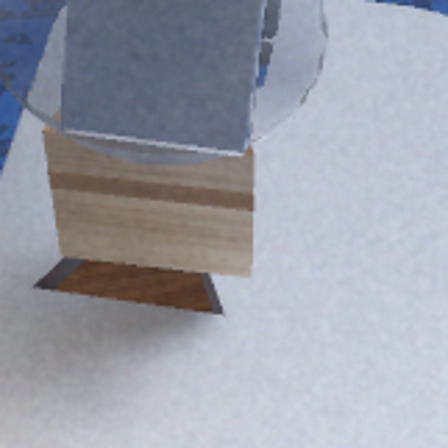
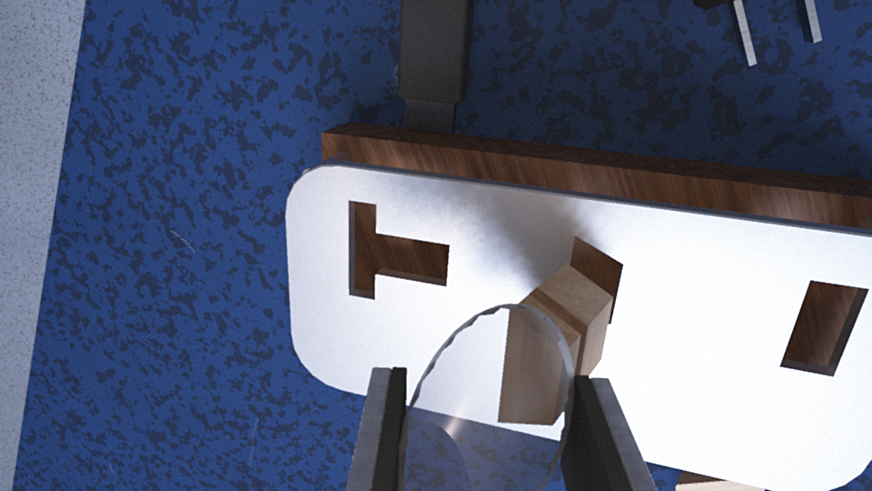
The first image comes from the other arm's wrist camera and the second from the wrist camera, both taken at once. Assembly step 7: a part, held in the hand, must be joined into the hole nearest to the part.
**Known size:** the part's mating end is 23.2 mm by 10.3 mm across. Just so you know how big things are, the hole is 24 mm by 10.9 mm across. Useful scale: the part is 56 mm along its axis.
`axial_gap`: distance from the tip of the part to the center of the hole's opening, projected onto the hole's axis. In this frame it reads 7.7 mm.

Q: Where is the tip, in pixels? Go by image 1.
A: (162, 231)
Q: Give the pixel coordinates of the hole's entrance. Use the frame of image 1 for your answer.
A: (136, 272)
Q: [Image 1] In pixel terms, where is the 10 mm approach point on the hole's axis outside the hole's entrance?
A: (138, 208)
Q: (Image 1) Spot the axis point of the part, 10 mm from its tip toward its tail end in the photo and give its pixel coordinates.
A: (160, 186)
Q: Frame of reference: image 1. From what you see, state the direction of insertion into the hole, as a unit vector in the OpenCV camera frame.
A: [-0.02, 0.61, 0.79]
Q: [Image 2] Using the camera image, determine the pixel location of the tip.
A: (584, 319)
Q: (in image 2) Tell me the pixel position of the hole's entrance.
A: (591, 290)
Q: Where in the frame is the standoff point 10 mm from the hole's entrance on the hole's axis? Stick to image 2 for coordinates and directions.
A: (591, 312)
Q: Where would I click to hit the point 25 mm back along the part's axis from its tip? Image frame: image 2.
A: (533, 375)
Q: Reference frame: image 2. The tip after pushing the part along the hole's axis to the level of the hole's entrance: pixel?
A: (585, 302)
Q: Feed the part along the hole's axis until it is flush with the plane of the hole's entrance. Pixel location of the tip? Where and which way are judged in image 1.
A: (160, 280)
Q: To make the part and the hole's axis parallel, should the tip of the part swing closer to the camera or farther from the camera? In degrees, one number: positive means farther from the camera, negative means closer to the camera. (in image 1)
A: -18
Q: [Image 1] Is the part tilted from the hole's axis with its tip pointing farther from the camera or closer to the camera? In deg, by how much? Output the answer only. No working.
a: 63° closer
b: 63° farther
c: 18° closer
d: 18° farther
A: d
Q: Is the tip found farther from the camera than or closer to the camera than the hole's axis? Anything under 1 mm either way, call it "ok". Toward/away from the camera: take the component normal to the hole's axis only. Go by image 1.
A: closer
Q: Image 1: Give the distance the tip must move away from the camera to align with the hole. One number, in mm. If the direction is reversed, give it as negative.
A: +1.3
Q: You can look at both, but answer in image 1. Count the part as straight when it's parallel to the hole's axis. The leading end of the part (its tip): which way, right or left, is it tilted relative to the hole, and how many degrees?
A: Right, 3°
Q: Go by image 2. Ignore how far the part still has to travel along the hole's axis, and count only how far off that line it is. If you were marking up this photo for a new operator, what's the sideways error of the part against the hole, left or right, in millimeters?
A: Left, 1.2 mm
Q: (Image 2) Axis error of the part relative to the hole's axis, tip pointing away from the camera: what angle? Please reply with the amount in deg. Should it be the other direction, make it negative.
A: +3
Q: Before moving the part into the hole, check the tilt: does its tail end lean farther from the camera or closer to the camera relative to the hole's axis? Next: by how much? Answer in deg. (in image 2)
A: 3° closer
